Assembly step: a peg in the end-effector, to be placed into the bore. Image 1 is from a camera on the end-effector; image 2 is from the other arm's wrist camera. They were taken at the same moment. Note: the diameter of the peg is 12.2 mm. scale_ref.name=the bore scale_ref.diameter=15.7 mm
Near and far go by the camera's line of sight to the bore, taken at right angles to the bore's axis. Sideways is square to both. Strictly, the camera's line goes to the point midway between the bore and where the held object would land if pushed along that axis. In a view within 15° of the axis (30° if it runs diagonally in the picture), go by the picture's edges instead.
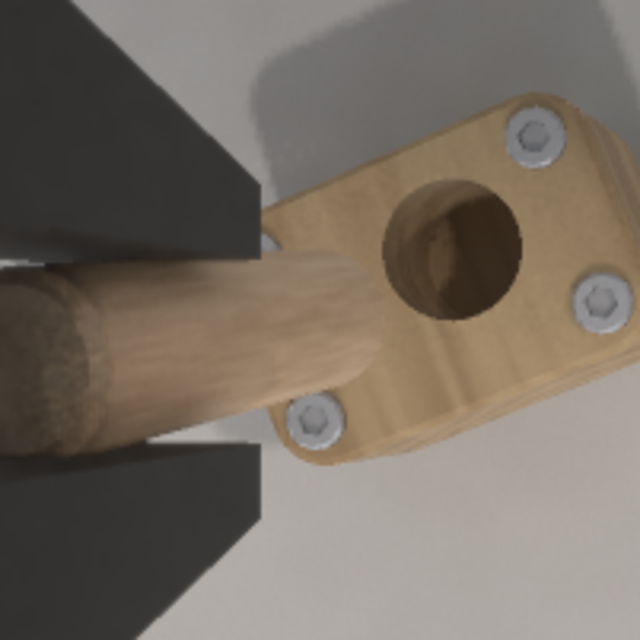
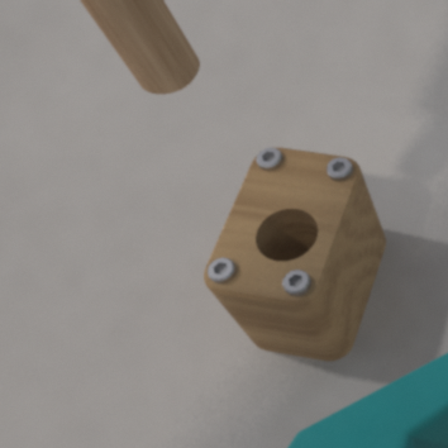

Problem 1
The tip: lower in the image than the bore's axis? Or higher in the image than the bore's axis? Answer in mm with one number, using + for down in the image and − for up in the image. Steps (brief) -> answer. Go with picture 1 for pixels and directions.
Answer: Tip at [320, 318], bore at [451, 249]
Gap along the axis ≈ 52.0 mm
Pushed straight in, it lands at [455, 327]
Its miss has a component of 77.9 px down in the image
Scale that way ≈ 9.07 px/mm
Offset = 77.9 / 9.07 = 8.6 mm
Answer: 8.6
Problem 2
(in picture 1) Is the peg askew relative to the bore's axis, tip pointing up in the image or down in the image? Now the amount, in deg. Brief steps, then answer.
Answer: Tip at [320, 318]
50 mm back along its center line: [101, 354]
If it were straight, that would be at [100, 303]
The difference has a component of 51.0 px down in the image
At about 15.45 px/mm, that's 51.0 / 15.45 = 3.3 mm
Its rear end leans asin(3.3 / 50) = 4° that way, so its tip points up in the image
Answer: Up, 4 degrees
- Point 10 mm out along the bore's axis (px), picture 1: [430, 244]
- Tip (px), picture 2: [171, 75]
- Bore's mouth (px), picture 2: [286, 234]
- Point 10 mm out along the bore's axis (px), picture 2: [274, 212]
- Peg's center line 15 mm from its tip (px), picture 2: [131, 13]
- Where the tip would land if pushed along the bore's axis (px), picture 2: [260, 220]
